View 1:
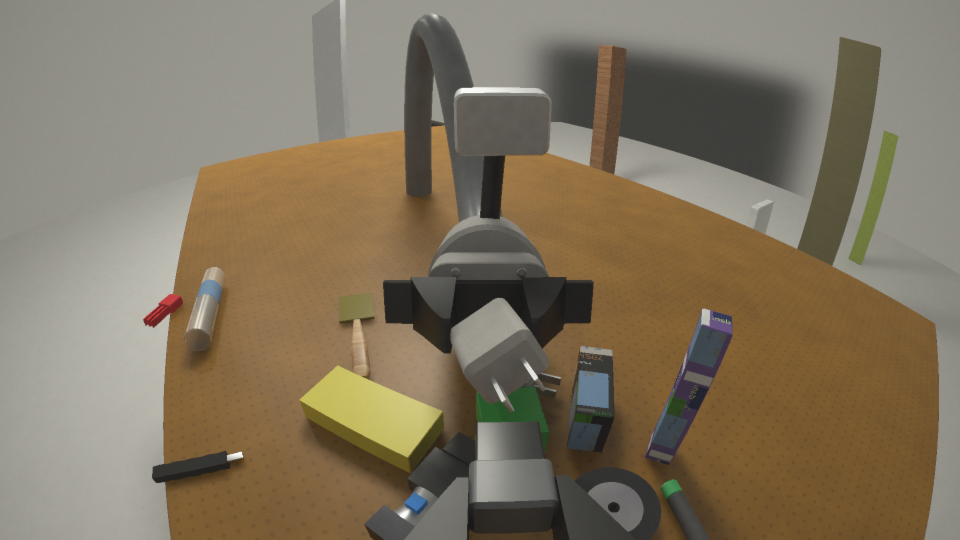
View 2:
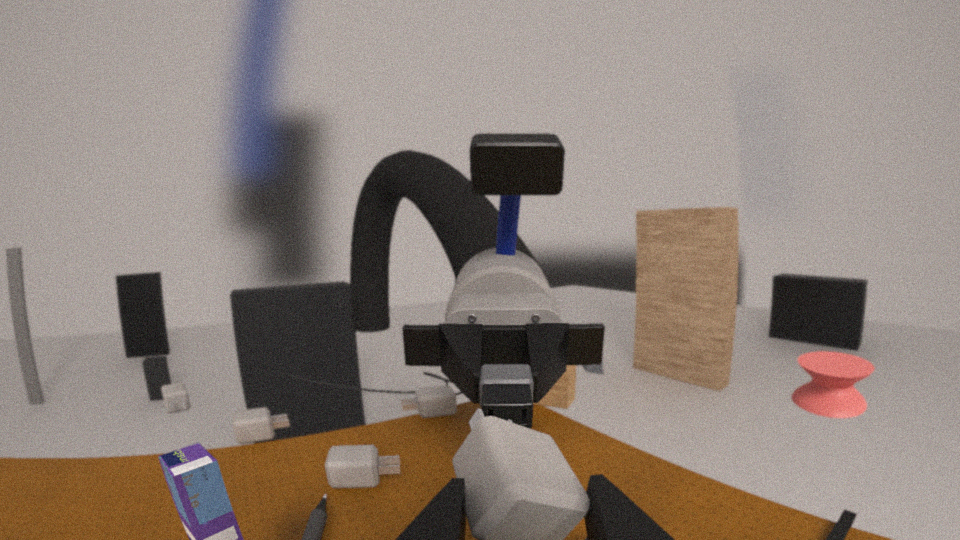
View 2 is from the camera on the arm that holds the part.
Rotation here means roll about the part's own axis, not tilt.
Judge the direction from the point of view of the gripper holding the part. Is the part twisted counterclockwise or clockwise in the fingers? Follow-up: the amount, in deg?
31.5 deg clockwise
